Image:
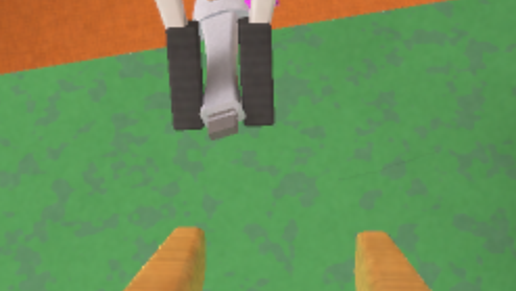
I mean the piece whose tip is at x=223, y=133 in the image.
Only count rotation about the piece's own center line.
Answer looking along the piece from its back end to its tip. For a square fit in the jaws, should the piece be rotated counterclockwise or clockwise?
counterclockwise
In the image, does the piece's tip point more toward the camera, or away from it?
toward
